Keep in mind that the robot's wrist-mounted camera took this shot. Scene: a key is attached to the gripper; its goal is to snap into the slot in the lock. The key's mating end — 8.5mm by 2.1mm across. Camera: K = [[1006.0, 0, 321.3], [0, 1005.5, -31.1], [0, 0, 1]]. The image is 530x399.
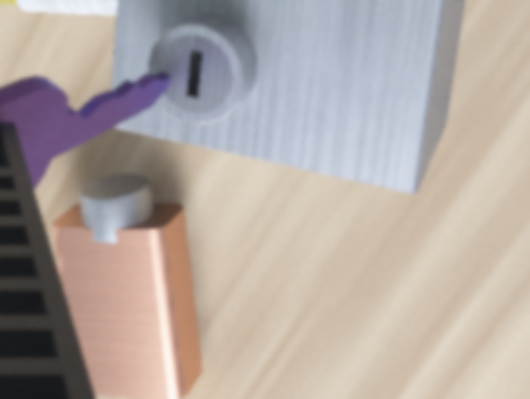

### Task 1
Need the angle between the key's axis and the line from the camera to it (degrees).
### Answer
40
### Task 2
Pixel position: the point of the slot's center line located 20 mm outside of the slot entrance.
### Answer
(146, 109)
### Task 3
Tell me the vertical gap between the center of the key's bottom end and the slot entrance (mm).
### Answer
0.9
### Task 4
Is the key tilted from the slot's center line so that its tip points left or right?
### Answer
right
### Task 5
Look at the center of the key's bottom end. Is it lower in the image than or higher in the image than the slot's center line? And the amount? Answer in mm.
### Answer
1.2 mm lower
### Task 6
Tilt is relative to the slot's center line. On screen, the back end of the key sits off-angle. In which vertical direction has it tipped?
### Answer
Down
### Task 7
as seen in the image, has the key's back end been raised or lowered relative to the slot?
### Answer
it's been lowered.
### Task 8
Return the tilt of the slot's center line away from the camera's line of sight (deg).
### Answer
28
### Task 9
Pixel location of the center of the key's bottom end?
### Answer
(165, 79)
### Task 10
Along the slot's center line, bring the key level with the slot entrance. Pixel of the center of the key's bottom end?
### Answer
(167, 78)
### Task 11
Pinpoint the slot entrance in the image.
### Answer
(194, 74)
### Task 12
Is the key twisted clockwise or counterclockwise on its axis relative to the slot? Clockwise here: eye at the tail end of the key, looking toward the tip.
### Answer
clockwise
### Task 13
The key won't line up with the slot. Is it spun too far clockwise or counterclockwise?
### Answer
It's spun 19° too far clockwise.
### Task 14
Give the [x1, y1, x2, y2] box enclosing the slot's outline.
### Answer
[186, 49, 203, 99]
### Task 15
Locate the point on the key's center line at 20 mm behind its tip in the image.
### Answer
(92, 115)
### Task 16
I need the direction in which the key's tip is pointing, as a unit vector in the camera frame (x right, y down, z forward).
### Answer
[0.45, -0.19, 0.87]
